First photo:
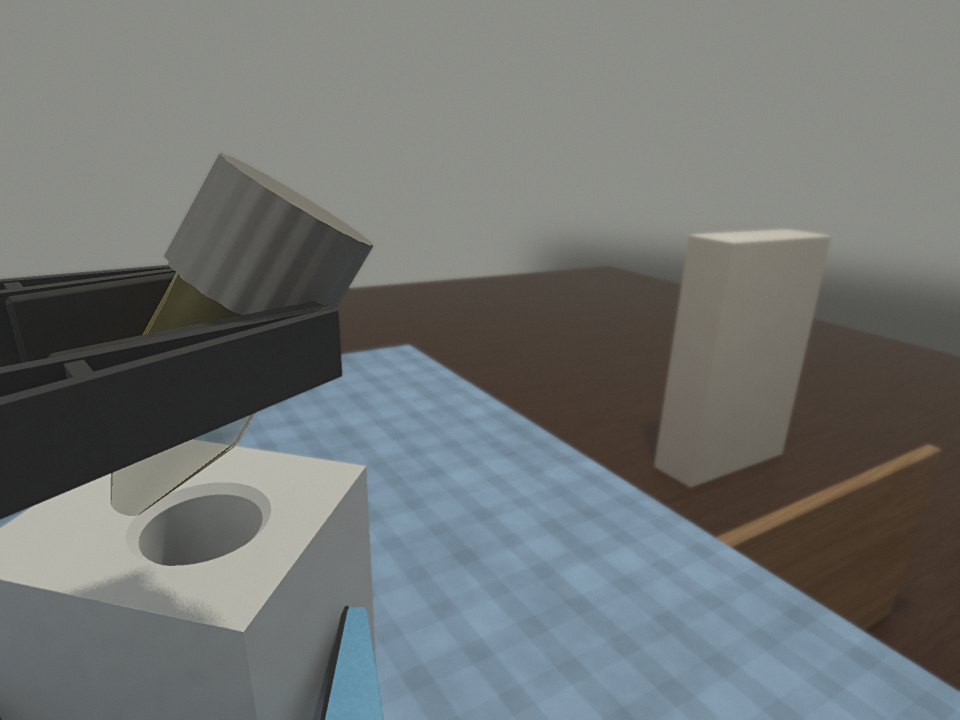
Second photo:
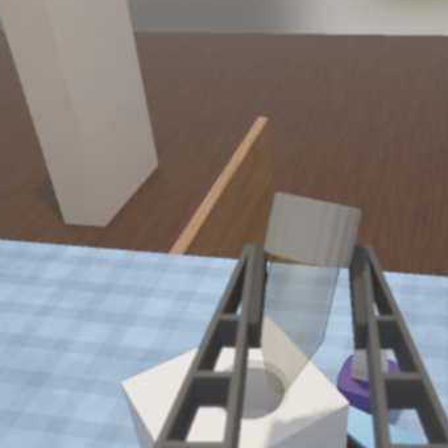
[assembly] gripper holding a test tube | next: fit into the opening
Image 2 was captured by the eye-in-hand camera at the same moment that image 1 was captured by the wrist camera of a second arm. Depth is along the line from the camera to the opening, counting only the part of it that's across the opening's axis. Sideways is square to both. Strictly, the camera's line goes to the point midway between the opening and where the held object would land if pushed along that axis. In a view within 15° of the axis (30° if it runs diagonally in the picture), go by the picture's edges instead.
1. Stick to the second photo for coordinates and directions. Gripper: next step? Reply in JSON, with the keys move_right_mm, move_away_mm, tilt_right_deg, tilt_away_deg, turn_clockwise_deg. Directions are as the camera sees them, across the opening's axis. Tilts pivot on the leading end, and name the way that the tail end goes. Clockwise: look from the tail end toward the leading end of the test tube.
{"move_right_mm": -6.7, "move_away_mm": 11.6, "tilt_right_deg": -15, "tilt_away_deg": -30, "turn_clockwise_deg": 0}
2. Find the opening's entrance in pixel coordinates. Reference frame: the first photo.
[201, 519]
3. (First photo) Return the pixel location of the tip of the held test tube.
[127, 506]
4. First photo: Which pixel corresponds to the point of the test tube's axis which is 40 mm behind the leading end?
[276, 242]
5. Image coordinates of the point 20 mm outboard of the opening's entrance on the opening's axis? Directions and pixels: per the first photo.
[181, 406]
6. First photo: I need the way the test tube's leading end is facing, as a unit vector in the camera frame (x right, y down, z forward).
[-0.53, 0.83, 0.14]
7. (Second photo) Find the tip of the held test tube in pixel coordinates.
[277, 390]
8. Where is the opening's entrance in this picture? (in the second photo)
[250, 388]
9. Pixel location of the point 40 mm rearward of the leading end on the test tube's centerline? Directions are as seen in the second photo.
[313, 226]
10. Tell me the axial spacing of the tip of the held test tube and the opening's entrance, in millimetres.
12.0 mm
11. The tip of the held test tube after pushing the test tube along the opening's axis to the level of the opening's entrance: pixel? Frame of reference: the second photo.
[279, 421]
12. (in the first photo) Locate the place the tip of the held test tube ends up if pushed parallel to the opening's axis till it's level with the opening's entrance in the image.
[143, 578]
